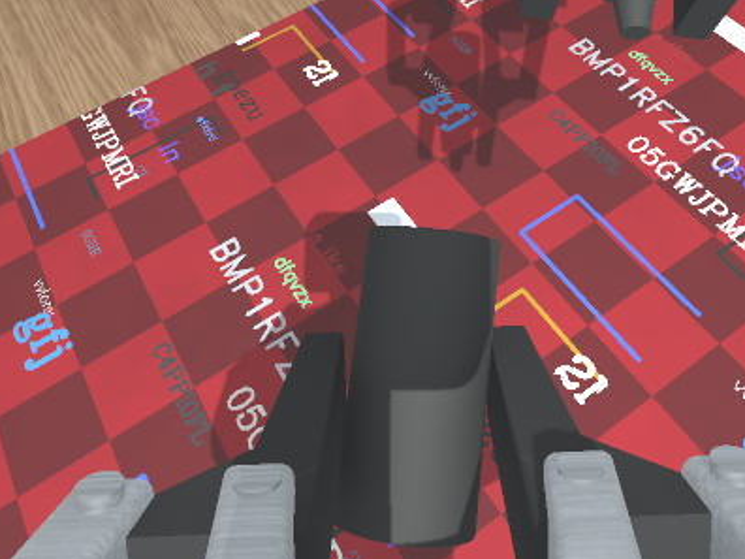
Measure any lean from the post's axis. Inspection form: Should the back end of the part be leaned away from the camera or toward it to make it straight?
The back end should be leaned 6.7° toward the camera.
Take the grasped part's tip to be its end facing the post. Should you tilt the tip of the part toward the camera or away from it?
away
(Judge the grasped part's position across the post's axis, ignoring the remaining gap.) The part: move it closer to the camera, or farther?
Closer
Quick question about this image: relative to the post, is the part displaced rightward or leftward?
It's displaced leftward.
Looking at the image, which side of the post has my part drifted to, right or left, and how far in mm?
Left, 29.2 mm
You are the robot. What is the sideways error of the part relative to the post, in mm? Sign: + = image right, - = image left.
-29.2 mm
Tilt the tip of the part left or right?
Left
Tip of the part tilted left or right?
Right
